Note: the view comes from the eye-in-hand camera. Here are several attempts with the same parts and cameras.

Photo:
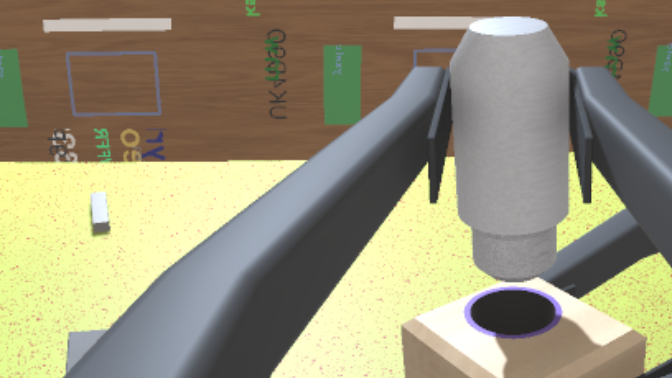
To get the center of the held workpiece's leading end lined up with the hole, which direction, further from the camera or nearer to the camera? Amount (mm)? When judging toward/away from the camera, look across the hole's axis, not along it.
nearer, 3.3 mm
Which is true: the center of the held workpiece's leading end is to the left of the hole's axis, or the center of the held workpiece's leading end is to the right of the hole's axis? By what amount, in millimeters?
right, 0.5 mm
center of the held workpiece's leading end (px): (515, 267)

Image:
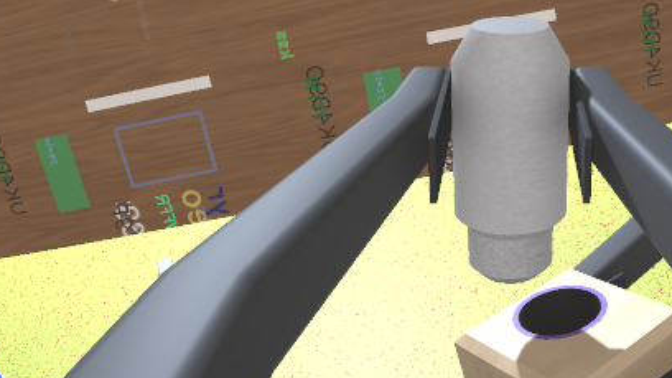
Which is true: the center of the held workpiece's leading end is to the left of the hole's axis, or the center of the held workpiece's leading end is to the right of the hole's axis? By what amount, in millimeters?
left, 8.4 mm
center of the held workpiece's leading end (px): (510, 269)

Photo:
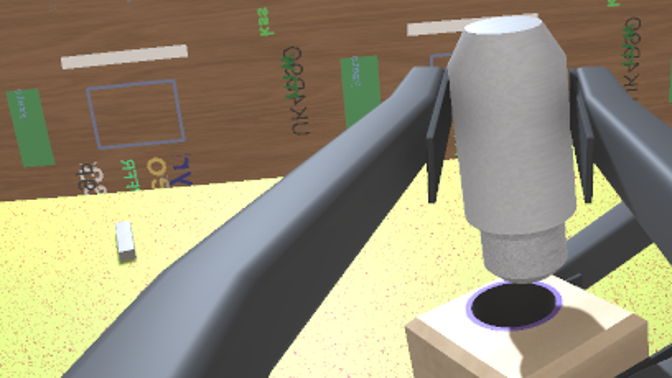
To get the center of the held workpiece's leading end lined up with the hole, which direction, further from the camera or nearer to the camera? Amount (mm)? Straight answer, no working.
nearer, 0.5 mm
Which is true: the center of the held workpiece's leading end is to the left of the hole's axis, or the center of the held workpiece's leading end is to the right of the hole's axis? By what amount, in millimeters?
right, 3.5 mm
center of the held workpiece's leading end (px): (526, 269)

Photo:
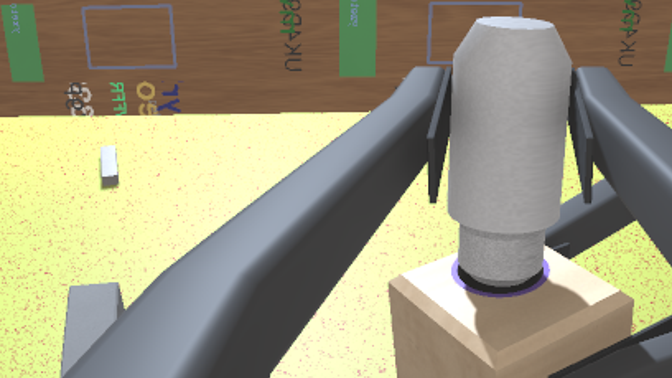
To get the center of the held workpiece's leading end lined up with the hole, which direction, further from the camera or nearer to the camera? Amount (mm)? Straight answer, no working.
further, 2.8 mm
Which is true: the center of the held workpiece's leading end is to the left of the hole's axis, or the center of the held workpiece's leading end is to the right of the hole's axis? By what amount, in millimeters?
left, 0.1 mm
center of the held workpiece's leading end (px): (499, 273)

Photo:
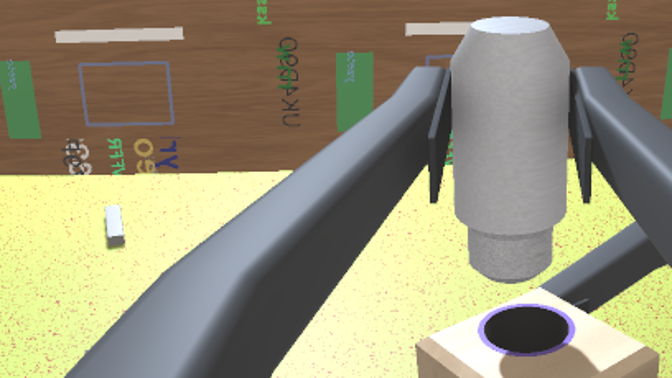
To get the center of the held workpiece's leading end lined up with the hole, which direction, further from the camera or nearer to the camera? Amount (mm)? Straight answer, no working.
nearer, 3.4 mm
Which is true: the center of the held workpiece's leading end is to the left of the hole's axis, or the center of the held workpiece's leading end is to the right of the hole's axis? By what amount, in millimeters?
left, 3.2 mm
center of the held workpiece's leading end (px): (510, 269)

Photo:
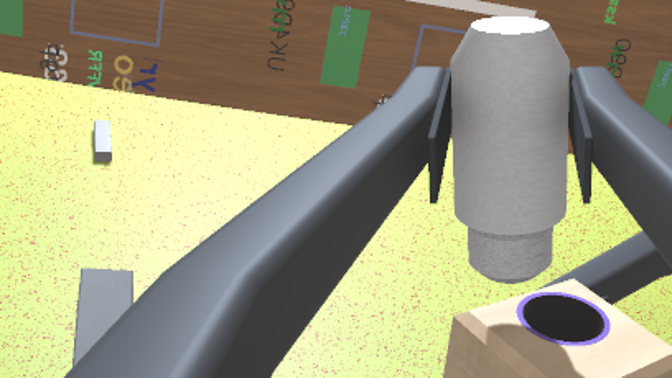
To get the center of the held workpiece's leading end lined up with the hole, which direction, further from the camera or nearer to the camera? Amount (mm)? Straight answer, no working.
further, 2.1 mm
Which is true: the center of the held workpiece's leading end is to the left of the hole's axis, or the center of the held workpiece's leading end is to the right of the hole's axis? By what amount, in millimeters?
left, 13.4 mm
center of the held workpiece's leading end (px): (510, 269)

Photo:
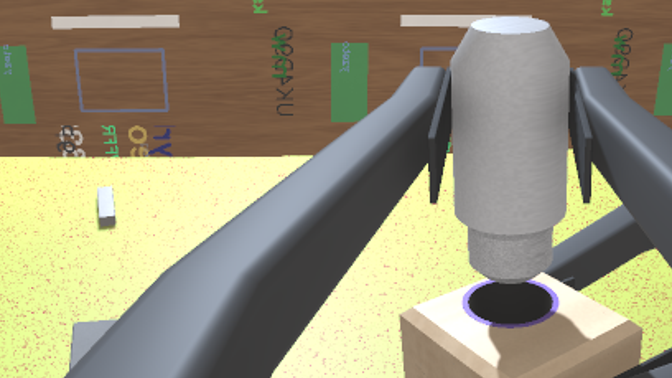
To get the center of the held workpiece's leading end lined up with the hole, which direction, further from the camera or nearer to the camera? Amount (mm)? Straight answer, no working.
0.0 mm
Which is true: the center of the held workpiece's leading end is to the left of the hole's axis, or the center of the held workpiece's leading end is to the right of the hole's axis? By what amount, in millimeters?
0.0 mm
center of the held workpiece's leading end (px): (510, 269)

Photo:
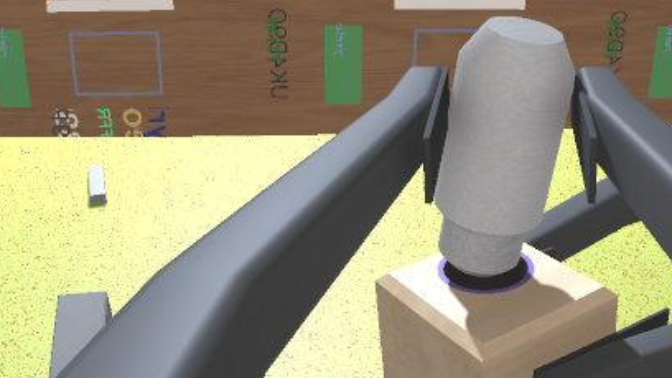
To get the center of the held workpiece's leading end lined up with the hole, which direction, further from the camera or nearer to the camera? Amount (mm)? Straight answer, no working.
nearer, 0.5 mm
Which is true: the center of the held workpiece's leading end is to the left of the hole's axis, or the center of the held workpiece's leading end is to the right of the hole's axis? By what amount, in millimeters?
left, 1.9 mm
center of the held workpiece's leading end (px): (477, 259)
